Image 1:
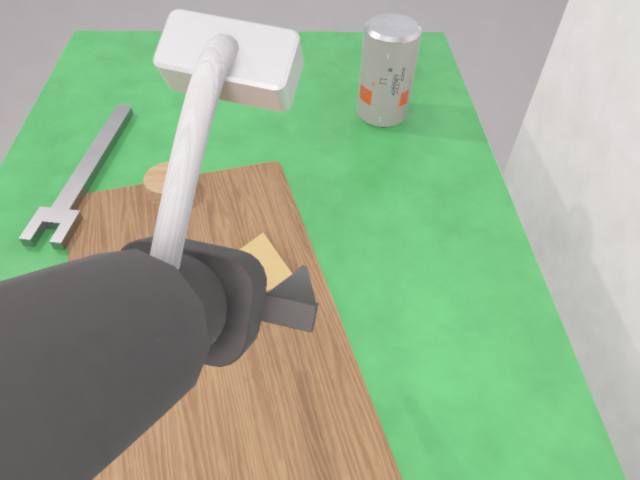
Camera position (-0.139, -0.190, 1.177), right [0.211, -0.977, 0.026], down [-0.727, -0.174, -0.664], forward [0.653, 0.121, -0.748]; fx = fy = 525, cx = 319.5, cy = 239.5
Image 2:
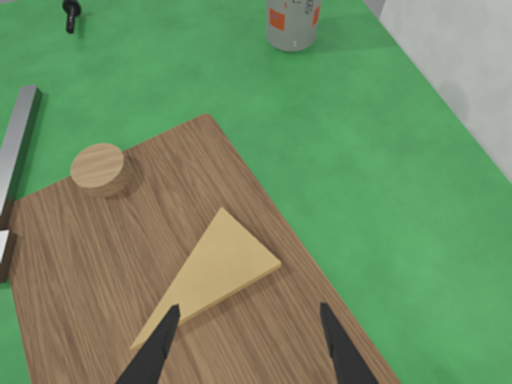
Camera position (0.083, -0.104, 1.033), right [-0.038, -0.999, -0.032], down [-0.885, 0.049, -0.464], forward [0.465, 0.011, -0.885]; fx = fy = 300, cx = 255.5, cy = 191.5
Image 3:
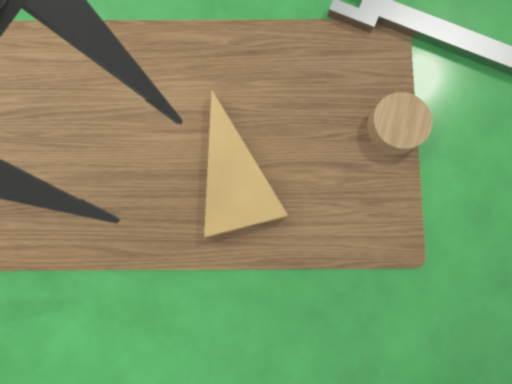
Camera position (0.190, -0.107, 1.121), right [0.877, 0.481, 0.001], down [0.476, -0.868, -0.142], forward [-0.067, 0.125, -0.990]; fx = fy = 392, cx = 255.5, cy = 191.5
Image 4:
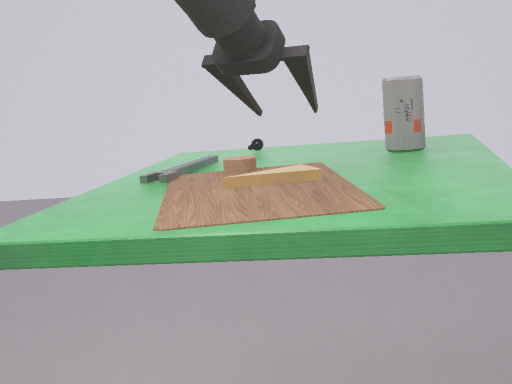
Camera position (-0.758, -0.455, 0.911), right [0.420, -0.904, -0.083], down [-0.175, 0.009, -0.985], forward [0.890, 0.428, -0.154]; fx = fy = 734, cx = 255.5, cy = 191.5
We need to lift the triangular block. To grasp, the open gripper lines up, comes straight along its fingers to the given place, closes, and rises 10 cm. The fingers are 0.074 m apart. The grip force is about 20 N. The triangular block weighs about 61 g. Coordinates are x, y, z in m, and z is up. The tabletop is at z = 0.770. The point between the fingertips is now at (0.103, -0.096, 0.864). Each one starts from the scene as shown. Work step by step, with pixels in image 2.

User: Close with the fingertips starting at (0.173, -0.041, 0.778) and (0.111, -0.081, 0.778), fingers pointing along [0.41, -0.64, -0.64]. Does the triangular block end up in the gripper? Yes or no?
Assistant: Open fingertips: (190, 239) and (236, 311)
Their height above the table: 0.008 m
Way in: clear.
The fingers overlap it by 0.015 m from their tips.
Width at the pads: 0.049 m
Once gripped, the pads press on it about 15° from head-on.
Weight: about 61 g
Center of mass: (215, 270)
The pads can hold that.
Answer: Yes

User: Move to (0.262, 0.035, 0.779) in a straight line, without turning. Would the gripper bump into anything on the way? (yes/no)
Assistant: Path of the gripper's tip: (249, 308) to (122, 159)
Height above the table: 0.094 m to 0.009 m
After 0.186 m, a finger hits the cylinder at (96, 178).
Answer: yes

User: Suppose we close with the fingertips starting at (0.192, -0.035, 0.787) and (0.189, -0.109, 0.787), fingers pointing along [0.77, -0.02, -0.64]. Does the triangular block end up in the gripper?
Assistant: Open fingertips: (182, 216) and (265, 214)
Their height above the table: 0.017 m
Way in: clear.
The fingers overlap it by 0.002 m from their tips.
They meet a corner or a slope.
That's too steep for friction to hold.
Answer: No

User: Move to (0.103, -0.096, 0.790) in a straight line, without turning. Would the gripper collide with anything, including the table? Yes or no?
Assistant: Path of the gripper's tip: (249, 308) to (254, 320)
Height above the table: 0.094 m to 0.020 m
Nothing is in the way.
Answer: No

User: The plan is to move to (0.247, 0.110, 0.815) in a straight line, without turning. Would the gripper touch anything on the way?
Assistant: Path of the gripper's tip: (249, 308) to (20, 155)
Height above the table: 0.094 m to 0.045 m
Nothing is in the way.
Answer: No

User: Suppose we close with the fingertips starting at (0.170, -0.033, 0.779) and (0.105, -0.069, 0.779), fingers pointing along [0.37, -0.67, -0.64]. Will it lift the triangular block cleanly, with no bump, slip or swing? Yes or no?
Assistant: Open fingertips: (181, 242) and (220, 320)
Their height above the table: 0.009 m
Way in: clear.
The fingers overlap it by 0.014 m from their tips.
Width at the pads: 0.042 m
Once gripped, the pads press on it about 15° from head-on.
Weight: about 61 g
Center of mass: (215, 270)
The pads can hold that.
Answer: Yes
